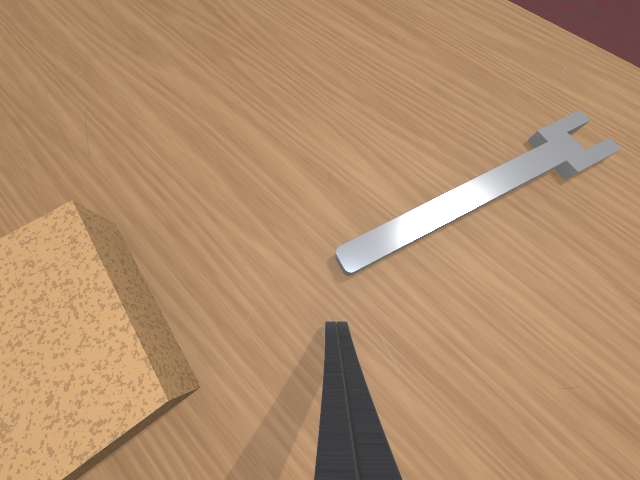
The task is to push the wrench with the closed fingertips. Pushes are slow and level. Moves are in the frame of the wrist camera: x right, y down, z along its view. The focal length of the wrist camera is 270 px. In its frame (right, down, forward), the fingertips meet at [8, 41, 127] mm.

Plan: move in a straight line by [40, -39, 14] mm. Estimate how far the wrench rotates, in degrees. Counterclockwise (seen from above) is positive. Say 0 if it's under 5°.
0

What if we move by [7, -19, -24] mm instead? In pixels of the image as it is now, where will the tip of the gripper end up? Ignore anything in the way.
[357, 298]
